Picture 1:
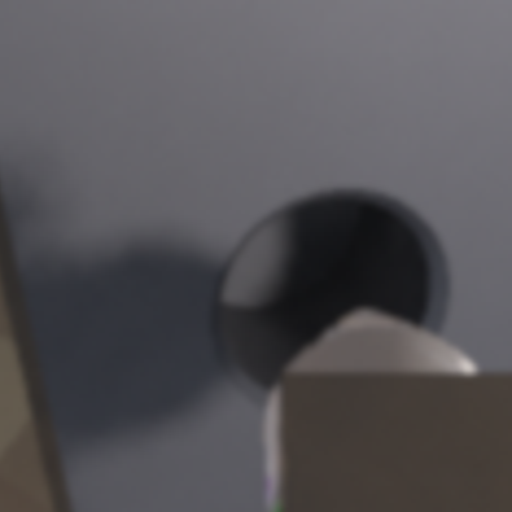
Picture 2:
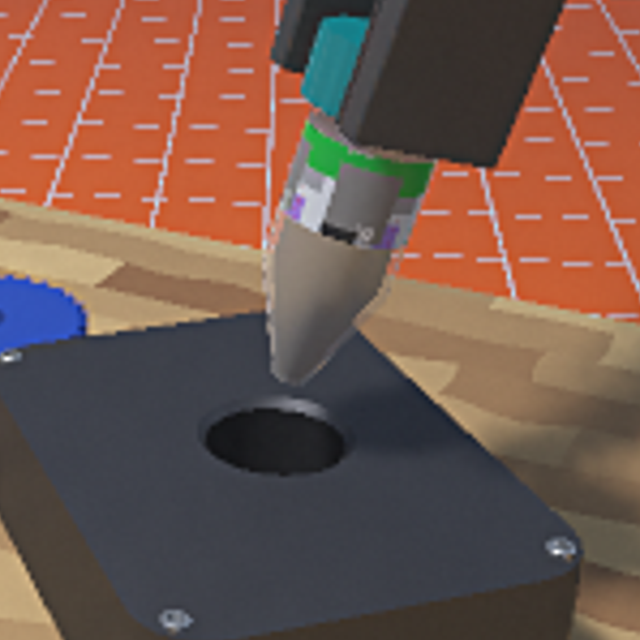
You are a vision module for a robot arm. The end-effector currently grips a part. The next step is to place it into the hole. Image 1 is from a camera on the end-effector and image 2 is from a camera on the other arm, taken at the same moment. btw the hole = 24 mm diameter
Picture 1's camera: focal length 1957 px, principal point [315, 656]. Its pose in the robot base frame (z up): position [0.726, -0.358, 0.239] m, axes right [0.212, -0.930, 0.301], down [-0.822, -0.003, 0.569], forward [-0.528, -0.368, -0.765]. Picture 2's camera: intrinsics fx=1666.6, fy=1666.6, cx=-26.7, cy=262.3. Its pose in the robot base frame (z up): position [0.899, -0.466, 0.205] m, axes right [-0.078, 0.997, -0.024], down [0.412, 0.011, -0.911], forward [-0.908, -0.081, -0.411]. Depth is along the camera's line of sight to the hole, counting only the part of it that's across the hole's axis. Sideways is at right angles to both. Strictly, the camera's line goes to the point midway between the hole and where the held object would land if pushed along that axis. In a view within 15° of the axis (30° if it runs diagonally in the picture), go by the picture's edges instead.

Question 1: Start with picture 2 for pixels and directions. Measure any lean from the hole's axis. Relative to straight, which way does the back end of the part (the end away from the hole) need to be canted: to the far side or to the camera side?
Camera side

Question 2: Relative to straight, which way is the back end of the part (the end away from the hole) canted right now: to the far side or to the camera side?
Far side

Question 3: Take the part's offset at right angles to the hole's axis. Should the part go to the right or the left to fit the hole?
It should go to the left.

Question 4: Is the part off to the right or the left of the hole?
It's off to the right.

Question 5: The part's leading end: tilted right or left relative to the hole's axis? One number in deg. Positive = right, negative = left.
-14

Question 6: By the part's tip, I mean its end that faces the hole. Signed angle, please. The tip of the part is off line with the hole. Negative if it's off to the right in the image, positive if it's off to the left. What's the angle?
14°

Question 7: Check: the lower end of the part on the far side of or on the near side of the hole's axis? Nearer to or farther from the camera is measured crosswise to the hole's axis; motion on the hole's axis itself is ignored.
Near side

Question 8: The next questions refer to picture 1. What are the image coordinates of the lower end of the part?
[365, 335]

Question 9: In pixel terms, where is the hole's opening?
[332, 308]

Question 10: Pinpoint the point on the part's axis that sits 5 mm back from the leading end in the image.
[368, 358]

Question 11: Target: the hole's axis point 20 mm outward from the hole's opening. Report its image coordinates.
[393, 395]

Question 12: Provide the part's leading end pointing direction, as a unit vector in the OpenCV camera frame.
[-0.04, -0.59, 0.81]

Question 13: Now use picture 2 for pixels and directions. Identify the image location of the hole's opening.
[275, 434]

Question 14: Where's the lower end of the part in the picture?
[289, 377]

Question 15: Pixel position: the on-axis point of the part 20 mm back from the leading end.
[326, 271]

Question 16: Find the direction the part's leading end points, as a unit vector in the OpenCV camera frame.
[-0.23, 0.90, 0.37]

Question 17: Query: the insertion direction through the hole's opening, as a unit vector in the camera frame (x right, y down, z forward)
[0.02, 0.91, 0.41]

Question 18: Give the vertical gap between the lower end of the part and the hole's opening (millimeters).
12.7

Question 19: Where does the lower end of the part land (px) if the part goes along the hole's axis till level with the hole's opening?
[285, 443]

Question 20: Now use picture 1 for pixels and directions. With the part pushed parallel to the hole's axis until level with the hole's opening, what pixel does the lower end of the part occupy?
[326, 282]
